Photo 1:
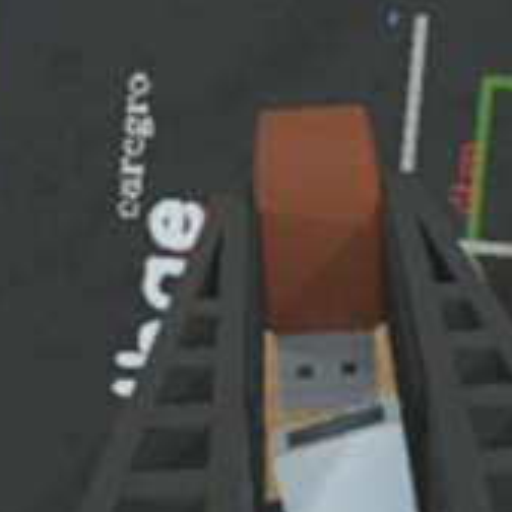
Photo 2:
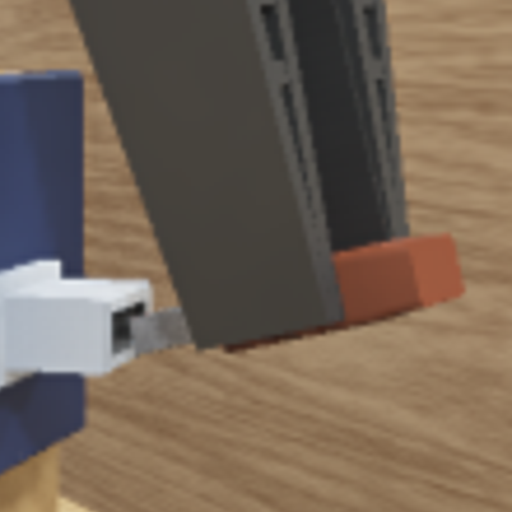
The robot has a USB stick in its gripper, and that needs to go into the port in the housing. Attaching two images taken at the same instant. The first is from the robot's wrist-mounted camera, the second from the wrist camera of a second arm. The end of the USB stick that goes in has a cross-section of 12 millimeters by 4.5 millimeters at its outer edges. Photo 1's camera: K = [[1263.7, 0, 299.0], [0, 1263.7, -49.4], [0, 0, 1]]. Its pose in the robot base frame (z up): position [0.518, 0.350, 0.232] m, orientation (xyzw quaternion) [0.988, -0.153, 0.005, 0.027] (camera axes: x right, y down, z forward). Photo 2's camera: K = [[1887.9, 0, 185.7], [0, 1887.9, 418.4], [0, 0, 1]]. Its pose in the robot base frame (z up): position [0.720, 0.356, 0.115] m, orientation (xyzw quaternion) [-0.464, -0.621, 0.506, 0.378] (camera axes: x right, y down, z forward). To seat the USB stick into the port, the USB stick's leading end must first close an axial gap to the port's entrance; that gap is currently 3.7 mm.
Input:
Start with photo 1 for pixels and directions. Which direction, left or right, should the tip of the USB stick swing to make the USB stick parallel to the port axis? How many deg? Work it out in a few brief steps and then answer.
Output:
Tip at [328, 397]
30 mm back along its center line: [316, 180]
If it were straight, that would be at [259, 166]
The difference has a component of 49.4 px right
At about 8.43 px/mm, that's 49.4 / 8.43 = 5.9 mm
Its tail end leans asin(5.9 / 30) = 11° that way, so its tip points left
So: right, 11°
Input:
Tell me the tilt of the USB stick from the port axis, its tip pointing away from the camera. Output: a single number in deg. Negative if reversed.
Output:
16
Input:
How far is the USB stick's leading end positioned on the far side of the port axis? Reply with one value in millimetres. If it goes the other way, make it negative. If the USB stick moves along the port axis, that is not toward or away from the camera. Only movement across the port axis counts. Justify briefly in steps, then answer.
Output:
Photo 1: tip at [328, 397], port at [335, 426]
Photo 2: tip at [157, 330], port at [129, 327]
Let g be the gap along the axis, d the offset away from photo 1's camera, and s the offset to the right in photo 1
s ≈ 0.2 mm
In photo 1 it looks 3.4 mm out along the axis: 0.92 g + 0.4 d = 3.4
In photo 2 it looks 0.2 mm across the axis (down is positive): 0.97 d + 0.24 s = 0.2
Solving: g = 3.6 mm, d = 0.2 mm
So: 0.2
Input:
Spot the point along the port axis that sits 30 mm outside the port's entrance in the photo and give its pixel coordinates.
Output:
[266, 195]
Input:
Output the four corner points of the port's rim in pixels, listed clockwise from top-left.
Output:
[285, 432], [383, 403], [386, 421], [285, 450]
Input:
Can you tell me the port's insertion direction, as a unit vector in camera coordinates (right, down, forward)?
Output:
[0.28, 0.96, 0.06]
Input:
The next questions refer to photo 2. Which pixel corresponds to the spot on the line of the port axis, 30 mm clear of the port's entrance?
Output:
[372, 339]
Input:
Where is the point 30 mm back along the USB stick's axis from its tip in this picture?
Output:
[378, 282]
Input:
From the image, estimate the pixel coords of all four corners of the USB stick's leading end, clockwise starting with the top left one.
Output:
[126, 318], [179, 306], [187, 341], [135, 356]
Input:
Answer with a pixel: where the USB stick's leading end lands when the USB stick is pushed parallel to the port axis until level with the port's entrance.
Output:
[129, 329]
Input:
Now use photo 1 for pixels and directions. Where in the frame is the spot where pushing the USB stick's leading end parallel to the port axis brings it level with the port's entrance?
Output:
[336, 425]
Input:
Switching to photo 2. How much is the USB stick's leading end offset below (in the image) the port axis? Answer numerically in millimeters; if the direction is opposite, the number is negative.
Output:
0.2
